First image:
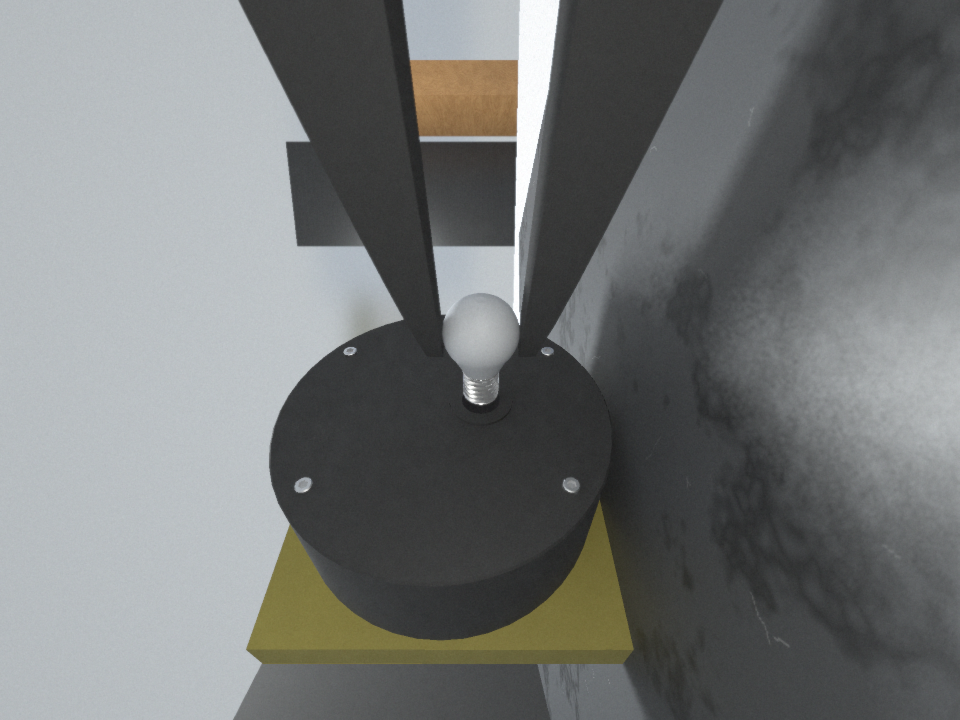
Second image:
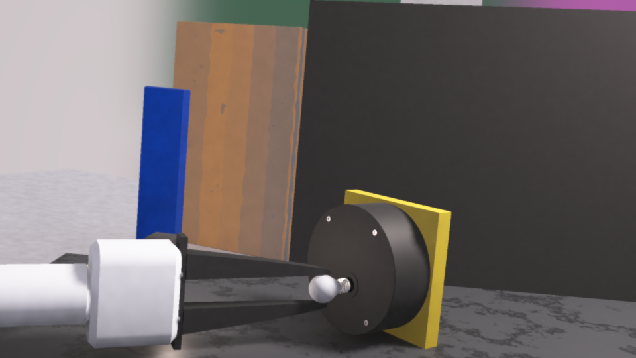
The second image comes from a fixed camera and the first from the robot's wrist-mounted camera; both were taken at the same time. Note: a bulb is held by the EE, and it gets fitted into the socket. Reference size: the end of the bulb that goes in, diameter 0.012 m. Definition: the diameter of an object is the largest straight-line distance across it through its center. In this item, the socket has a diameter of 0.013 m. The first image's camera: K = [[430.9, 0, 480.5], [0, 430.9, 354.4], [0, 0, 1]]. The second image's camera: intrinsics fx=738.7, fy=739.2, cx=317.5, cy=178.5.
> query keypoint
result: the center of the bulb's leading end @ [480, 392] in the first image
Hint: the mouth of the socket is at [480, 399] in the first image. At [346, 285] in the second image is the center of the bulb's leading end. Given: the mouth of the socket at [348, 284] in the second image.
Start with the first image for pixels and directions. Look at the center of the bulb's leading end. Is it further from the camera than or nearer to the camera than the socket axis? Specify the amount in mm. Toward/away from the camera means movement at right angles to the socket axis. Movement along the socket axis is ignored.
further, 0.1 mm
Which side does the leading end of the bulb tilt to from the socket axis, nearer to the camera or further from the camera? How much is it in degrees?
0°
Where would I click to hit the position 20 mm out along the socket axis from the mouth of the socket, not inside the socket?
[480, 355]
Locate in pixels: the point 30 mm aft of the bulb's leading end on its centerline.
[480, 321]
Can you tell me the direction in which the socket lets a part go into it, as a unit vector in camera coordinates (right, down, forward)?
[0.00, 0.75, 0.66]
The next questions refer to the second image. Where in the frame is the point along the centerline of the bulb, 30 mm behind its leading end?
[319, 289]
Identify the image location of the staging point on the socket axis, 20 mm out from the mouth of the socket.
[331, 287]
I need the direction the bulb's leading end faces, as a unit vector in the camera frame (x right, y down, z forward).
[0.77, -0.01, 0.64]
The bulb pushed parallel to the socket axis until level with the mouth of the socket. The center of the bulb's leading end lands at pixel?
[349, 284]
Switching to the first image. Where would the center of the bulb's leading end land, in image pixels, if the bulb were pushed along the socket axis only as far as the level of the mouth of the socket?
[480, 399]
